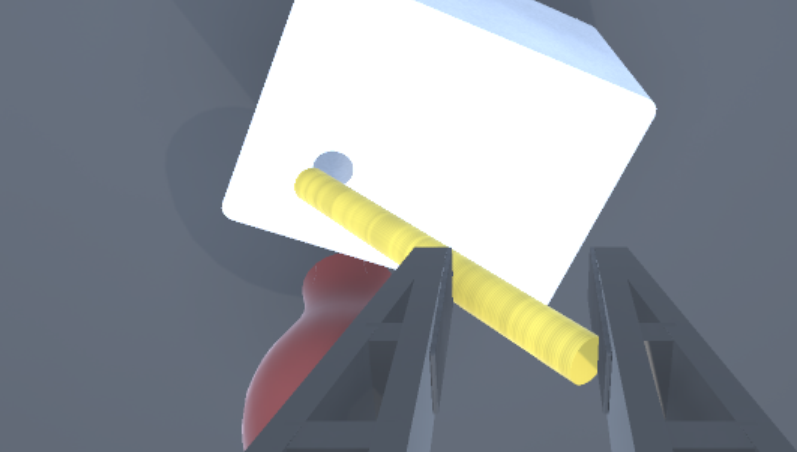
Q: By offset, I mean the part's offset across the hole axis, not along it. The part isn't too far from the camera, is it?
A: Yes, it is.
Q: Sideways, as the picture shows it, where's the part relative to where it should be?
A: Too far left
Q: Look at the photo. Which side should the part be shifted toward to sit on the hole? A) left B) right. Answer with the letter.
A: B
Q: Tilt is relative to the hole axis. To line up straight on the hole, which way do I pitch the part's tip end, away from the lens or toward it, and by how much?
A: Toward the lens, 13°
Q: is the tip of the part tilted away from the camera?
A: yes
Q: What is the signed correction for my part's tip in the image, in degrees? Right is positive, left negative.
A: 32°
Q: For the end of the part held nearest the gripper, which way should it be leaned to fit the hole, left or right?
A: left
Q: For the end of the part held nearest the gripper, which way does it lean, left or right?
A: right
